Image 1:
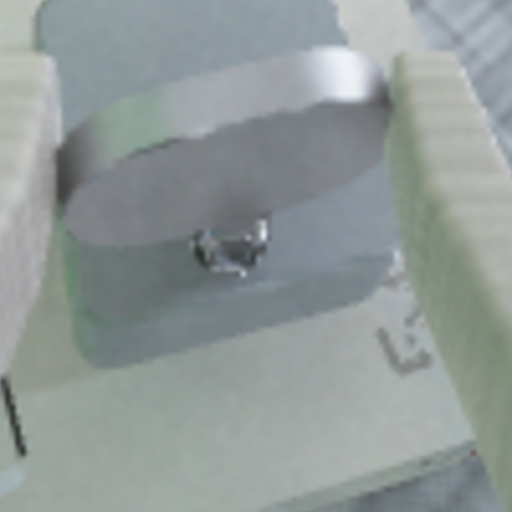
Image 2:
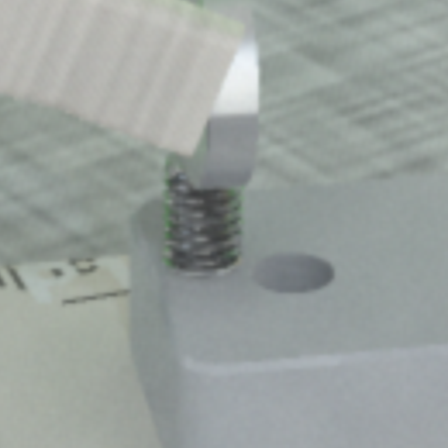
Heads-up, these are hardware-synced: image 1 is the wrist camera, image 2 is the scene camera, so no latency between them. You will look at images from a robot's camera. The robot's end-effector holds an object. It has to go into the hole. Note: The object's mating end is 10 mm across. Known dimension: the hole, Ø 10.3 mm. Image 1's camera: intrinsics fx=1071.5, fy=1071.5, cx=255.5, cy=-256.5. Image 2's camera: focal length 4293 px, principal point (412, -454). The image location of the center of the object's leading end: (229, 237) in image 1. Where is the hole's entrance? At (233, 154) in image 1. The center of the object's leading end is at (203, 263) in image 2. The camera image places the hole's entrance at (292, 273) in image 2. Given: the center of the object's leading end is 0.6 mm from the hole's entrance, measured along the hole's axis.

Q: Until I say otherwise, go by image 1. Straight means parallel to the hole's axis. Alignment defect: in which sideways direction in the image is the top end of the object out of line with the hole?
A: Left

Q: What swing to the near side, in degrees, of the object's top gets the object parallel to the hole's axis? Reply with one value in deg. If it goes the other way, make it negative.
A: -2

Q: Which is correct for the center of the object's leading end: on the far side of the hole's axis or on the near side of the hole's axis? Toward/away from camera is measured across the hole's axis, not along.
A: Near side

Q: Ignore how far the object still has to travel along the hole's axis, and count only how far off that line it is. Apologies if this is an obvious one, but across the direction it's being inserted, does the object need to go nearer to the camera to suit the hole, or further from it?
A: further
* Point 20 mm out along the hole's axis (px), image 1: (252, 85)
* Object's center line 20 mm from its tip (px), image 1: (230, 174)
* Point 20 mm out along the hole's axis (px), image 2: (294, 125)
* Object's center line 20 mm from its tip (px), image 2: (204, 108)
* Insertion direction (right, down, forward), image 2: [-0.02, 0.95, 0.32]
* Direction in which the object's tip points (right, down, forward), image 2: [-0.02, 0.98, 0.22]
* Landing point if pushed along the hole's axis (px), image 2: (203, 267)
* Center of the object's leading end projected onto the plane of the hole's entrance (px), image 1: (228, 239)
